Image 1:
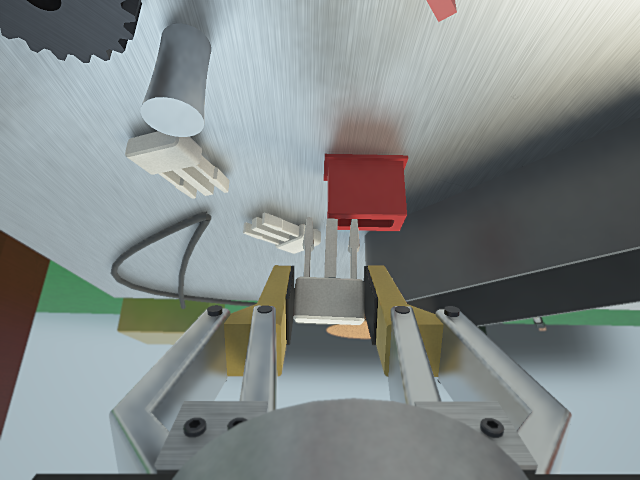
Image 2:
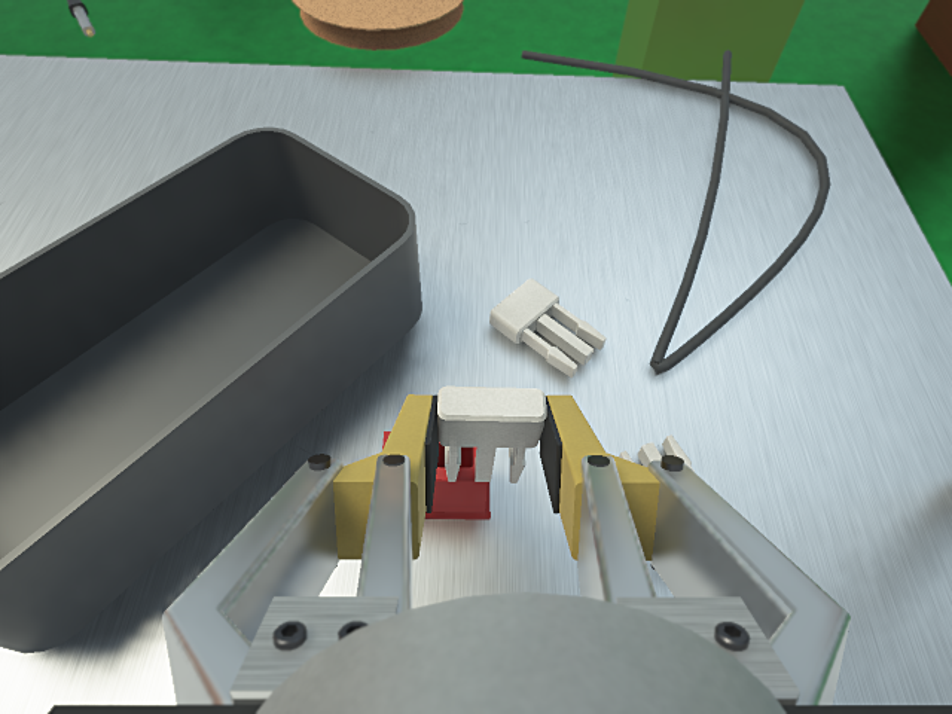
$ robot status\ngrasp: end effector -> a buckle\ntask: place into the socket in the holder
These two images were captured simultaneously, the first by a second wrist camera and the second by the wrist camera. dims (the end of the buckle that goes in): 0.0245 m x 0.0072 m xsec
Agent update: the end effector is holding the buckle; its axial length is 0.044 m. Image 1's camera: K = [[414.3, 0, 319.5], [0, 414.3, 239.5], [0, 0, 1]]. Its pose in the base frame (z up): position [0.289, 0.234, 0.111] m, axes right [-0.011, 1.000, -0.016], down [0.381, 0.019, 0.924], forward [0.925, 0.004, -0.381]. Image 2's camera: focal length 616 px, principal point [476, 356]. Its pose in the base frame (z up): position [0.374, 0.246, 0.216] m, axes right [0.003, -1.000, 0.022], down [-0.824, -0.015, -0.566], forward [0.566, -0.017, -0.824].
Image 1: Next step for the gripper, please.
Move the buckle 15.1 mm right and 8.2 mm away from the camera. Then push it straight in.
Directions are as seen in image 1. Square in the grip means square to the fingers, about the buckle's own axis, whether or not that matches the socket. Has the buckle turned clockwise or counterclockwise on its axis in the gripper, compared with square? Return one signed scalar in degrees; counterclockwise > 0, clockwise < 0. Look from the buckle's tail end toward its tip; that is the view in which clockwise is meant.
0.0
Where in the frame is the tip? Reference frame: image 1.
[331, 221]
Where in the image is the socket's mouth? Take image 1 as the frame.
[365, 223]
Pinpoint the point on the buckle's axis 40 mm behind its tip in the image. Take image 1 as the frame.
[328, 310]
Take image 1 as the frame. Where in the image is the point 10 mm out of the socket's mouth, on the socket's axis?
[365, 243]
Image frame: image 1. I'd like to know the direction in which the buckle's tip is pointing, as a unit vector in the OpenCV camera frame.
[0.04, -0.92, 0.38]
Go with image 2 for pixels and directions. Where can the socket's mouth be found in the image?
[434, 455]
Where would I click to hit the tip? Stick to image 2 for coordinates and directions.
[482, 471]
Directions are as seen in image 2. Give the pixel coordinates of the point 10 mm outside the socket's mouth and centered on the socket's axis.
[433, 441]
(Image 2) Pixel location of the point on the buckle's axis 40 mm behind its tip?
[491, 410]
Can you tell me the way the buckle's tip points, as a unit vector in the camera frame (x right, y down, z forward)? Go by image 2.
[-0.05, 0.56, 0.82]
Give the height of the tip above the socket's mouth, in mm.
2.8 mm
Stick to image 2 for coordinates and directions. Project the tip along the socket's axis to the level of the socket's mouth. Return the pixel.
[482, 475]
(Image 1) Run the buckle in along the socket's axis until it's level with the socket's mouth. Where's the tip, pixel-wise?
[331, 215]
